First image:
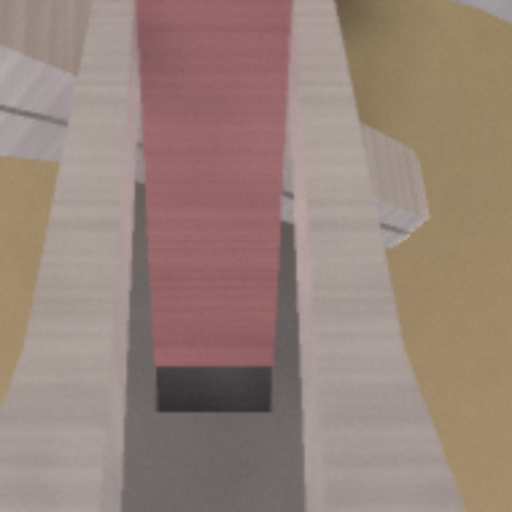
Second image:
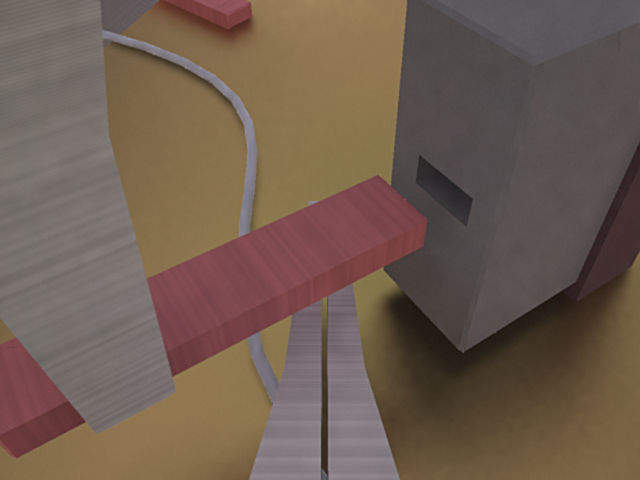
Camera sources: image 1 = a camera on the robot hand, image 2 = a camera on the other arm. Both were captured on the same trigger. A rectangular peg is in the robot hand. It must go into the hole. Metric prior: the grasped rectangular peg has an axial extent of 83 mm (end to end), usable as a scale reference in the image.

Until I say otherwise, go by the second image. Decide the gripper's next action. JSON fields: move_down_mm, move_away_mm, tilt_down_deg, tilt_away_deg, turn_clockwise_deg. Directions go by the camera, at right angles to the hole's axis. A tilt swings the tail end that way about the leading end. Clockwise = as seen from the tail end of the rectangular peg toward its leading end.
{"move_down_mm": 0.2, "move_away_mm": 0.2, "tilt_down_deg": 0, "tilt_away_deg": 0, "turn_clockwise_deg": 0}
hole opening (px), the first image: x=213, y=388
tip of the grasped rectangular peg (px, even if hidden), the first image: x=213, y=347
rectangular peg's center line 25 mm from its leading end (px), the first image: x=213, y=237
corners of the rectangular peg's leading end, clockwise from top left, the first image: x=160, y=329, x=267, y=329, x=268, y=365, x=159, y=365
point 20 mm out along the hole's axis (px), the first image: x=213, y=308
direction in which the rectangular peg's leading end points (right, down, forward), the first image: [0.00, 0.74, 0.67]
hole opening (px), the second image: x=442, y=190
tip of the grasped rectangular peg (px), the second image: x=402, y=208
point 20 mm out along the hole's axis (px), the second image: x=368, y=226
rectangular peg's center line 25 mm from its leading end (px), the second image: x=302, y=257
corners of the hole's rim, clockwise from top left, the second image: x=419, y=154, x=473, y=198, x=466, y=227, x=415, y=182
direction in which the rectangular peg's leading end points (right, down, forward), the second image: [0.84, -0.40, 0.37]
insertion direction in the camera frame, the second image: [0.84, -0.40, 0.37]
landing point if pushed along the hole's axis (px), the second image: x=442, y=189
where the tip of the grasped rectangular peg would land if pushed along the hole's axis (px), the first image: x=213, y=389
